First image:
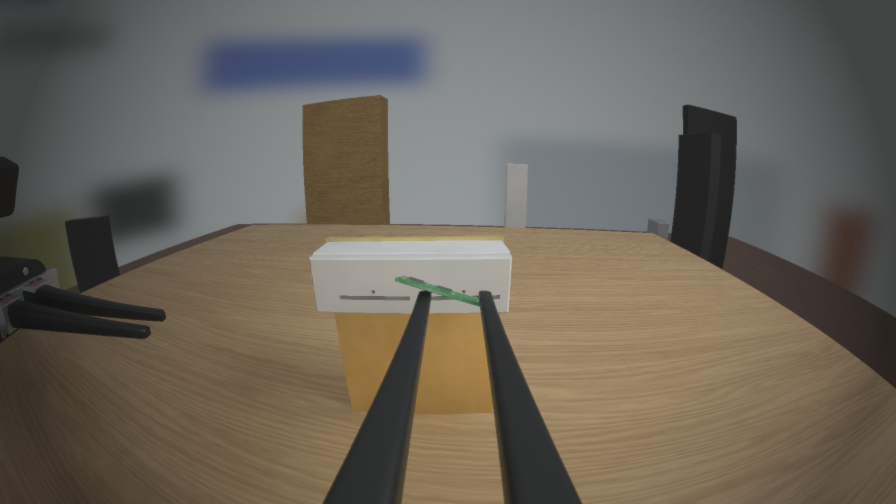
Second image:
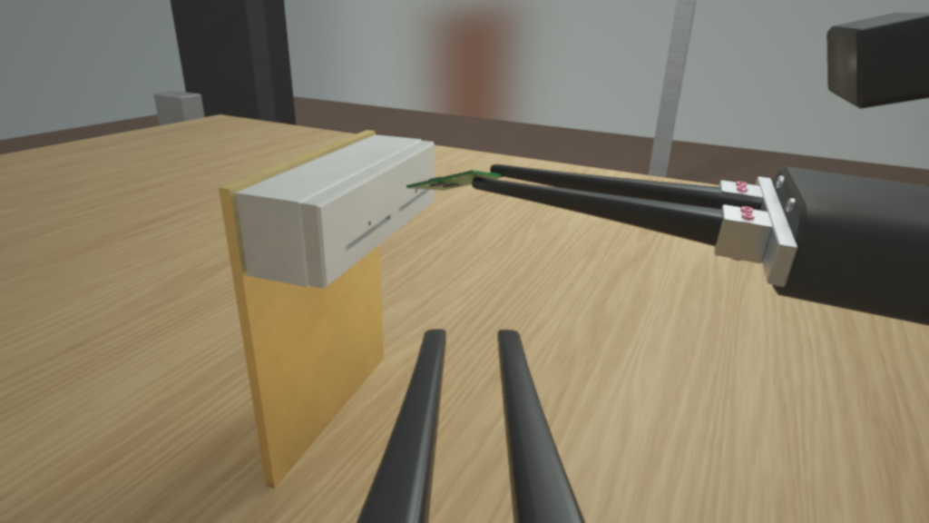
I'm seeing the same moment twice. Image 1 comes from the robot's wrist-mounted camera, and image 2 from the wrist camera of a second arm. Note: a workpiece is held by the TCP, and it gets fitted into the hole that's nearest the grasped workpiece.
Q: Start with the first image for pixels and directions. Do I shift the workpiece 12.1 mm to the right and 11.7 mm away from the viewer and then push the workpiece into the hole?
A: Not yet. Tilt the workpiece's tail end 2° to the left and 18° away from the viewer, pivoting on its leading end. Twist it 18° anticlockwise, as seen from its tail end. Then make that move, and push it straight in.
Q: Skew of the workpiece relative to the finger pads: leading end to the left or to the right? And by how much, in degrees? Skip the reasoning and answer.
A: 3° left
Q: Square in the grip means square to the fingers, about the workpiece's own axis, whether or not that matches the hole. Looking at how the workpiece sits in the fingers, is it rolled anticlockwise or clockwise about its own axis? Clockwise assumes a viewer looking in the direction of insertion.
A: Clockwise
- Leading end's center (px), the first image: [440, 288]
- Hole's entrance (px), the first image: [463, 297]
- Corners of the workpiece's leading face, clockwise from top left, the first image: [404, 275], [478, 298], [477, 300], [403, 278]
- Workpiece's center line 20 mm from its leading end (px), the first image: [441, 291]
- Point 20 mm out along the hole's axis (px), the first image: [466, 313]
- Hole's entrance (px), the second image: [415, 198]
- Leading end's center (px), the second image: [426, 188]
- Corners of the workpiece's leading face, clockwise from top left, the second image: [405, 185], [443, 187], [443, 190], [406, 188]
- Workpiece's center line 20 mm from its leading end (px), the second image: [462, 179]
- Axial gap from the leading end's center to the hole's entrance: 11.2 mm
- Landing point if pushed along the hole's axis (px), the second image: [405, 185]
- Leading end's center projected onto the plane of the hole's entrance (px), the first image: [440, 280]
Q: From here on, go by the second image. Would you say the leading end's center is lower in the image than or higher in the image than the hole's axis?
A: Higher
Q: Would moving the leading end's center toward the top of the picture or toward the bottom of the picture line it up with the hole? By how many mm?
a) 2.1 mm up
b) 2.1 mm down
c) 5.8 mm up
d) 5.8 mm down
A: d
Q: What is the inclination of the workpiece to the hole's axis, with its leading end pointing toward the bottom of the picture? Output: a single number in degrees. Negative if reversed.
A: +18
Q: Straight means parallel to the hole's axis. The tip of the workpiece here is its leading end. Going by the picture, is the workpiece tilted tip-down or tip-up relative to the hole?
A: tip-down
